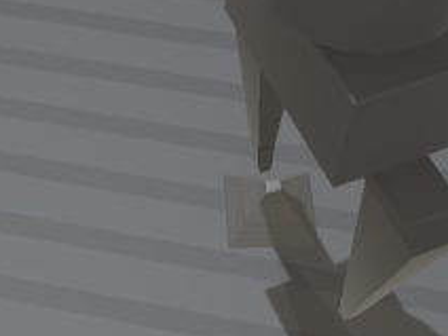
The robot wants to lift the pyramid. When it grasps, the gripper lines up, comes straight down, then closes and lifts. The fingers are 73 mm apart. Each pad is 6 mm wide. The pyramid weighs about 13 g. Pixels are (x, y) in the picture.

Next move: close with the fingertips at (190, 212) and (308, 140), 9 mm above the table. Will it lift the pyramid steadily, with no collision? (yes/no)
no
